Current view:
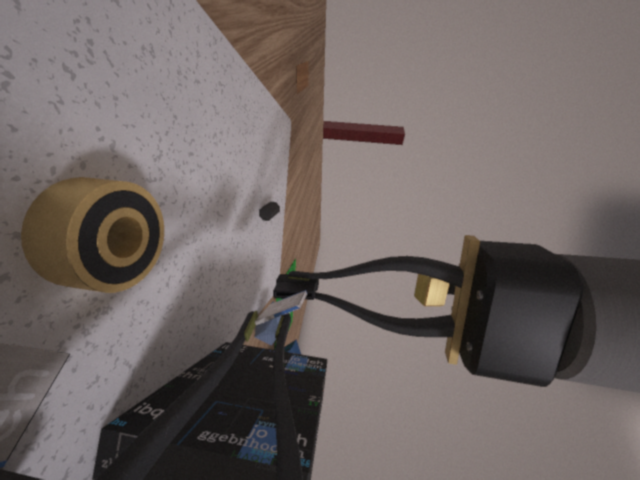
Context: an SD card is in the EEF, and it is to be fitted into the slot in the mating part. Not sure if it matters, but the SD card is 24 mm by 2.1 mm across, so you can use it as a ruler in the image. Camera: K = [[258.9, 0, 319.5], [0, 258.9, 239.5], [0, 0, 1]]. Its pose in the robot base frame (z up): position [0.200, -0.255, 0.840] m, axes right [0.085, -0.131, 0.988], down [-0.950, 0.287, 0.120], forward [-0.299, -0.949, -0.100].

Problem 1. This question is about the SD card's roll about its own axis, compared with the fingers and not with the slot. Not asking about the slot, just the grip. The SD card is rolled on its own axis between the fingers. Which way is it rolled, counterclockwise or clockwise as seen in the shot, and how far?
Counterclockwise, 23°
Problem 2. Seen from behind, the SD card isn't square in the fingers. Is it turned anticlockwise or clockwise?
anticlockwise
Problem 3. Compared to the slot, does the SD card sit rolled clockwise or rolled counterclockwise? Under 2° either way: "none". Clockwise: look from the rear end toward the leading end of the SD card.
counterclockwise
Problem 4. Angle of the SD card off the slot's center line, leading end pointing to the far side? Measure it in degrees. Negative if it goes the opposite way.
15
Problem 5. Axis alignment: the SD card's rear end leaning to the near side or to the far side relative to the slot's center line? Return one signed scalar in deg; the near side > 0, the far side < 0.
15
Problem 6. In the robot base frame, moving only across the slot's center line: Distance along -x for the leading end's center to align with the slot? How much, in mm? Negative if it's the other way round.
6.2
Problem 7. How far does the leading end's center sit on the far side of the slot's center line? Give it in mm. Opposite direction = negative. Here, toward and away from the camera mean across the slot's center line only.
-5.9
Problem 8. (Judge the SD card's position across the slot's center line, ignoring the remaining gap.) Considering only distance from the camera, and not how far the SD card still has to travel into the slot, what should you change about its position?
Move it farther from the camera
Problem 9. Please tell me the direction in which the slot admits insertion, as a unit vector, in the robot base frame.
[0.00, -1.00, -0.06]
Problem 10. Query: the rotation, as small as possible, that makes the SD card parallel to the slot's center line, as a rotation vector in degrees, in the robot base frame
[0, -1, 16]
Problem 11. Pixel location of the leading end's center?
[288, 298]
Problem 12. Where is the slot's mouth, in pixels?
[293, 295]
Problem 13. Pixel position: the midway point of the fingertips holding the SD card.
[270, 314]
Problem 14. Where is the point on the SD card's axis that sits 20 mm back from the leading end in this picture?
[282, 308]
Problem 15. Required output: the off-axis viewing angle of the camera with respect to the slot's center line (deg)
31
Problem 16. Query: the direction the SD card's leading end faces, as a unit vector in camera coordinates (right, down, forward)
[0.05, -0.02, 1.00]
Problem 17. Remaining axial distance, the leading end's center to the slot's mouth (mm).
16.0 mm
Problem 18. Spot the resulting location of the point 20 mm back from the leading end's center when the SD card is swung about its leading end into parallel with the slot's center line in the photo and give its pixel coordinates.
[281, 317]
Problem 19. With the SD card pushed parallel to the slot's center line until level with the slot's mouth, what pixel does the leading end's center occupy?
[293, 286]
